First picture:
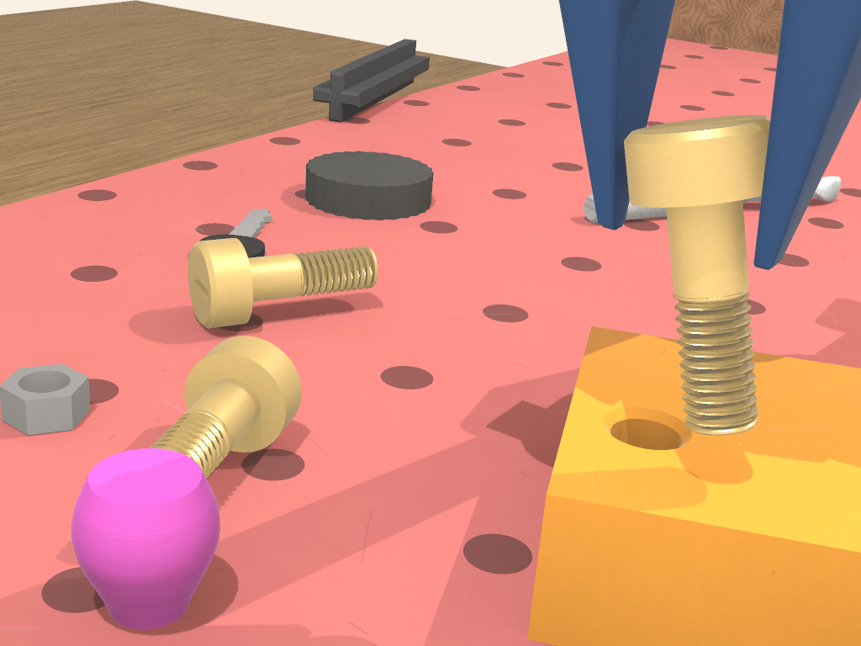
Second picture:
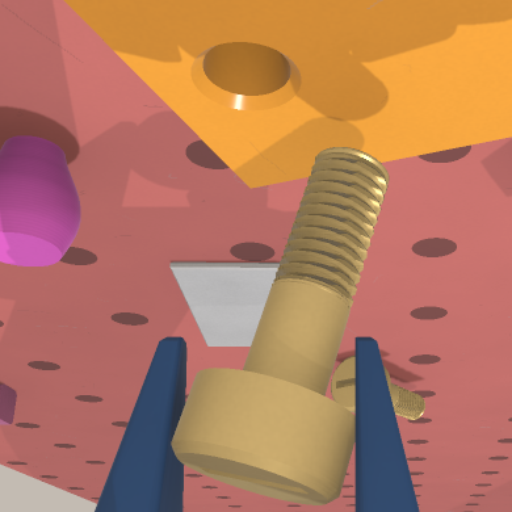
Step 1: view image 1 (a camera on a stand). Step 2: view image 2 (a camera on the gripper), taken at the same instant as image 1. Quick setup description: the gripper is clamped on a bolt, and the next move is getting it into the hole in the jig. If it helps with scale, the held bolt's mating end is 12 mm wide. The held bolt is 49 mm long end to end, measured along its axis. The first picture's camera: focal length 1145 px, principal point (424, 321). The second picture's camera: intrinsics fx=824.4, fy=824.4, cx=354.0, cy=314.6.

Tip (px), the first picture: (721, 423)
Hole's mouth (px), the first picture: (647, 427)
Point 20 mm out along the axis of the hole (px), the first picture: (664, 325)
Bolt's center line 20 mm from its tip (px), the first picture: (712, 305)
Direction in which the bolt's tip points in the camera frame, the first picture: [0.13, 0.96, 0.23]
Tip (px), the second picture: (352, 168)
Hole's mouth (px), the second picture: (246, 78)
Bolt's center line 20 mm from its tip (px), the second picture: (315, 285)
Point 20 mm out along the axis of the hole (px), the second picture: (239, 200)
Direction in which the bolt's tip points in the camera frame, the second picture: [0.27, -0.89, 0.37]
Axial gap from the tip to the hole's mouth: 0.0099 m
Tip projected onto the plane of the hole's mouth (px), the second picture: (352, 113)
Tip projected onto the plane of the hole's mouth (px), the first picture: (711, 476)
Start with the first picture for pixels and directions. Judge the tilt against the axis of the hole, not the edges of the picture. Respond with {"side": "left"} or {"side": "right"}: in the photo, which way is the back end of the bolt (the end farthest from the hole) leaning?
{"side": "left"}
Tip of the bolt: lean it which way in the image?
Left
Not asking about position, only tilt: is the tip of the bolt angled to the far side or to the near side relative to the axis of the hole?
Near side
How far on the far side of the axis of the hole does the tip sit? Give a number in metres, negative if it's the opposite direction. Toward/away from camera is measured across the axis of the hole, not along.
-0.0129
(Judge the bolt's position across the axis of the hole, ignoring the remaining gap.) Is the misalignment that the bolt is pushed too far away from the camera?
No
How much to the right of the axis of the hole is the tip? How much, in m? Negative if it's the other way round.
0.0121
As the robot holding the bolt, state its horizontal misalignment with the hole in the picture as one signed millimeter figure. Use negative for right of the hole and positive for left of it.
-12.1 mm
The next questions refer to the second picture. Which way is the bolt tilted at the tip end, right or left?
Right
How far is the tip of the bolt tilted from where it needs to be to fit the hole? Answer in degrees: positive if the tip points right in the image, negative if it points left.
+15.5°
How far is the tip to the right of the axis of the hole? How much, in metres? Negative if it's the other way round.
0.0161
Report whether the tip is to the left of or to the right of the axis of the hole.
Right
